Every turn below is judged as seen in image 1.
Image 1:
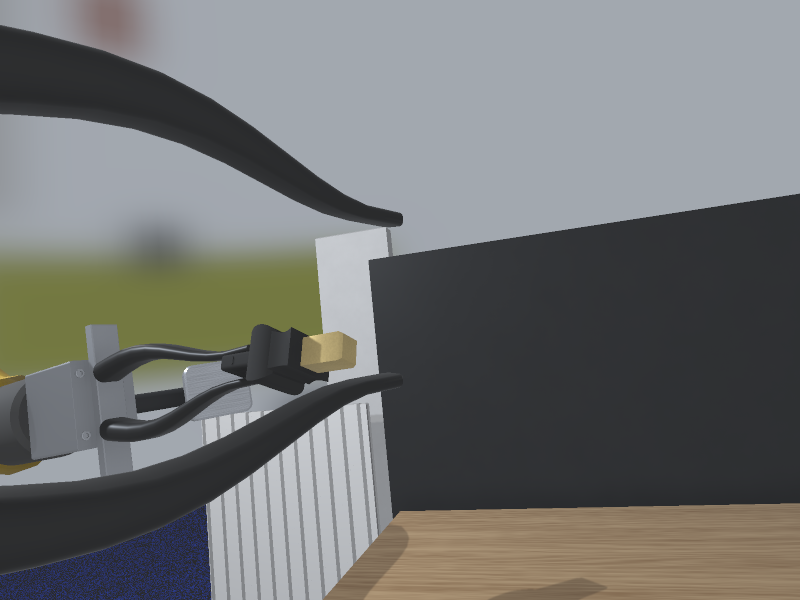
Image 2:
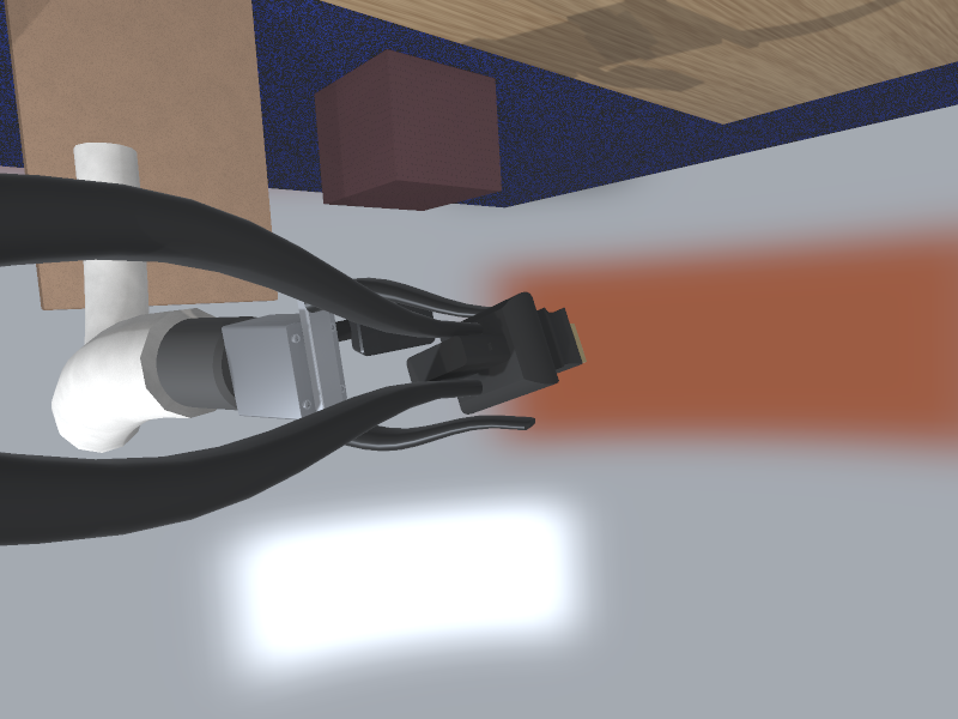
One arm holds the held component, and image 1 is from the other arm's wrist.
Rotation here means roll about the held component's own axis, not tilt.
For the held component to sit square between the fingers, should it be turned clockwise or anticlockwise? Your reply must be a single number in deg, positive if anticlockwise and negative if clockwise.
18
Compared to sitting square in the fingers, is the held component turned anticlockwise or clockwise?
clockwise
